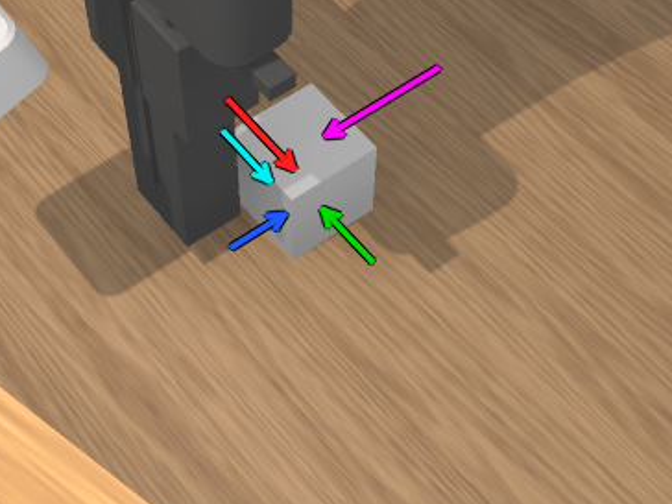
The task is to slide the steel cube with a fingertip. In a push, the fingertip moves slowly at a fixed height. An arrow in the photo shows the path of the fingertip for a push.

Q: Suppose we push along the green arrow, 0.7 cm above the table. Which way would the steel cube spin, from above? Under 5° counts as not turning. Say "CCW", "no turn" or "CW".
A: no turn
